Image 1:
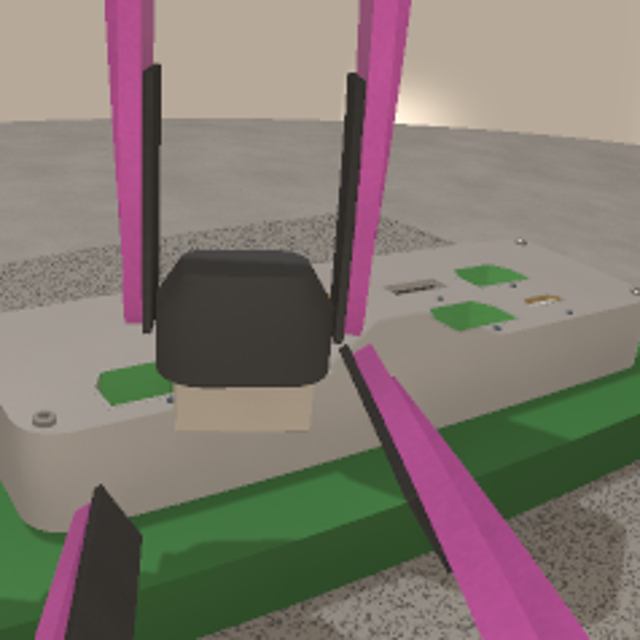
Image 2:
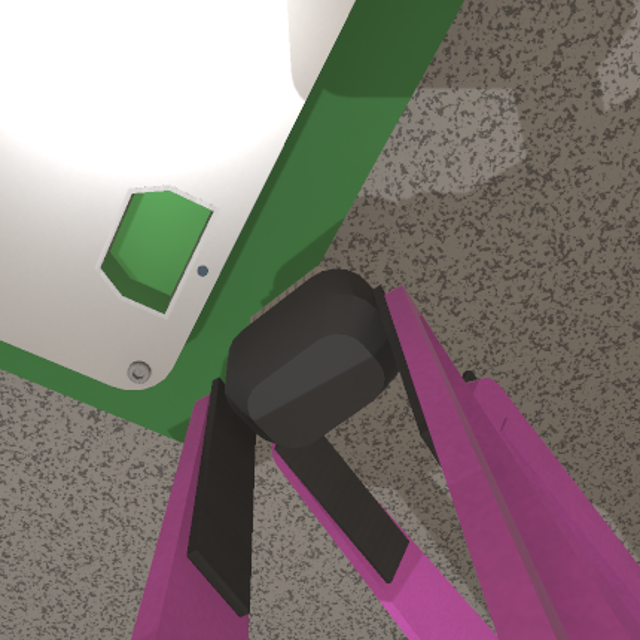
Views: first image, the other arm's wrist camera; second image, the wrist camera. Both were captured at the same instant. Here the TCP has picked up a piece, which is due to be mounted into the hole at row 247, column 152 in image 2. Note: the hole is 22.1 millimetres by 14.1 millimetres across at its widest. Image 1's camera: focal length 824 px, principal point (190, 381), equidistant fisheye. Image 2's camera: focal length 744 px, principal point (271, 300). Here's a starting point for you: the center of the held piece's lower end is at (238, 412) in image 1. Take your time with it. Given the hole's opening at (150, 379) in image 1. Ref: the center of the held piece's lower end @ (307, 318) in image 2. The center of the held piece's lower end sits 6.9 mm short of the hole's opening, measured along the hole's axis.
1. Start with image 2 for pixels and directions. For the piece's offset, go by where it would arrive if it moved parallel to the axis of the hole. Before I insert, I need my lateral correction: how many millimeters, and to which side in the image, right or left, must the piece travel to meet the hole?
29.0 mm, left
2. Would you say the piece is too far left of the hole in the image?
No
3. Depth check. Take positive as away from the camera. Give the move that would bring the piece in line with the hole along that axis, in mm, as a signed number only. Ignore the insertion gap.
-6.5
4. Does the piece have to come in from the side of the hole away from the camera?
Yes
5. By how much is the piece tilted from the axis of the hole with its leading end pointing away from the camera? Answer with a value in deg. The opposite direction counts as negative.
0
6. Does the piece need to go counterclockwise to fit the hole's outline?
Yes
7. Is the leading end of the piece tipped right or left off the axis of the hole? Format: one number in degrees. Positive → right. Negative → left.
0
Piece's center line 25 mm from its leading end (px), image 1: (246, 268)
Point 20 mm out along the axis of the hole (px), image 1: (150, 283)
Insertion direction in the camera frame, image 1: [-0.02, 0.89, 0.45]
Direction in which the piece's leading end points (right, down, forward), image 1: [-0.02, 0.89, 0.45]
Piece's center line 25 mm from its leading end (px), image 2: (315, 389)
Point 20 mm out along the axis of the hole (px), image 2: (133, 290)
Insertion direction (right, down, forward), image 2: [0.00, -0.39, 0.92]
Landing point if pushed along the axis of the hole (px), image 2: (305, 303)
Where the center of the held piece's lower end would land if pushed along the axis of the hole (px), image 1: (236, 448)
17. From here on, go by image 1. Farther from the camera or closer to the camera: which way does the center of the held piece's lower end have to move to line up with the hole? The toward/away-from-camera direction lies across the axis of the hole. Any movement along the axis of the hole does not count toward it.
Farther
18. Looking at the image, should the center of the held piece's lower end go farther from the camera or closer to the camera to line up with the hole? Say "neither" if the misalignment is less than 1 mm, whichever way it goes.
Farther
